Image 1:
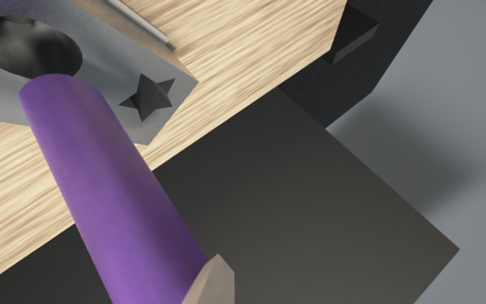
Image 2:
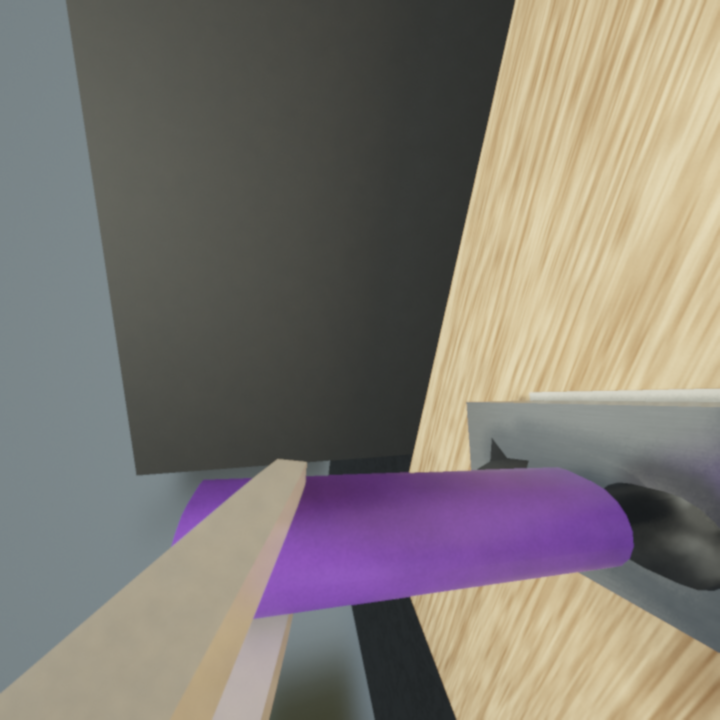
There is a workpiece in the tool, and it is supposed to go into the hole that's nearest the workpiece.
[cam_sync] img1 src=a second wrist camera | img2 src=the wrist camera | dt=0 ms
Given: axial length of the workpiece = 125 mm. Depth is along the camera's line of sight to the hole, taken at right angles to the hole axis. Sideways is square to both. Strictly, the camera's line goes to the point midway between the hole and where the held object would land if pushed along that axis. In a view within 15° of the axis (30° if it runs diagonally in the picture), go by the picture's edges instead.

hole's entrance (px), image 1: [37, 53]
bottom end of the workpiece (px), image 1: [66, 102]
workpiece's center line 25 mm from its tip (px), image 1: [88, 140]
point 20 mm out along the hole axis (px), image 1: [51, 77]
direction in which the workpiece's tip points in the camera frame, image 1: [-0.61, -0.73, 0.31]
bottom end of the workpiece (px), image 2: [576, 512]
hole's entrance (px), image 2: [653, 530]
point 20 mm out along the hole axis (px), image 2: [614, 539]
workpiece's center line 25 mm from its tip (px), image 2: [517, 516]
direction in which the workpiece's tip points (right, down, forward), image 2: [0.97, 0.07, 0.23]
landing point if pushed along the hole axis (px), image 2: [626, 503]
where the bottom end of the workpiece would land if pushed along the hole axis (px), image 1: [48, 70]
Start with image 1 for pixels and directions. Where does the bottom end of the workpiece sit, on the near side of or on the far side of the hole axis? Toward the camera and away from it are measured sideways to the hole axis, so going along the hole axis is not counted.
far side
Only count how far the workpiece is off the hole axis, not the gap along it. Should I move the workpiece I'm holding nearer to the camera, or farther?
I should move it nearer.
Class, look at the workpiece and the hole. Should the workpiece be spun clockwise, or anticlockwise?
anticlockwise
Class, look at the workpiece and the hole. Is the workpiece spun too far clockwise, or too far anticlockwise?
clockwise
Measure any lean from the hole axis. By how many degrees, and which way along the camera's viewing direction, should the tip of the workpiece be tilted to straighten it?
4° away from the camera
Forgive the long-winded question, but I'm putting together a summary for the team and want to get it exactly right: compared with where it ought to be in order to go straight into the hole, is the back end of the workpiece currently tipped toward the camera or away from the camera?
Away
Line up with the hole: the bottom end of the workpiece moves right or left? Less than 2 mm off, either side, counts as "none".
none
